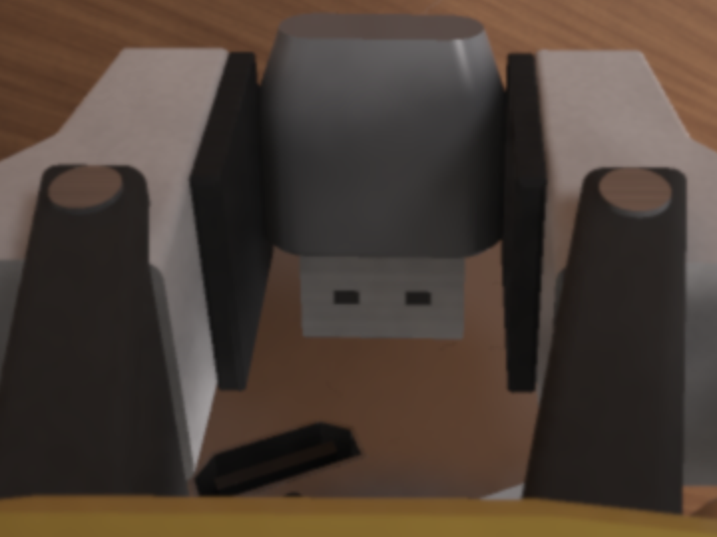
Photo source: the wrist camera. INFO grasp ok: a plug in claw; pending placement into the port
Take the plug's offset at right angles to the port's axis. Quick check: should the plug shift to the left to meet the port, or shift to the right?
It should shift to the left.
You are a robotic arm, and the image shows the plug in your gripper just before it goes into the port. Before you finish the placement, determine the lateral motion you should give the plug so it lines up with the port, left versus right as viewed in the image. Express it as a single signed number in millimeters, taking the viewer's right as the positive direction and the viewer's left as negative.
-11 mm
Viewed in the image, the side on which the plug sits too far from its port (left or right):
Right
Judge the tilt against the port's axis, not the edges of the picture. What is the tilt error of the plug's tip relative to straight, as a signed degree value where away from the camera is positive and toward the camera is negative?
-9°
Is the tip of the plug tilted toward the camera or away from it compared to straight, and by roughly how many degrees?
Toward the camera, 9°
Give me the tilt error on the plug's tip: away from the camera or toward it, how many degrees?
Toward the camera, 9°
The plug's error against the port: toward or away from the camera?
Away
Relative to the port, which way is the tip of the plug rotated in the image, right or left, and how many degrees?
Left, 2 degrees
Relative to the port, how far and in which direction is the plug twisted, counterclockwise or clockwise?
It's twisted 23° clockwise.
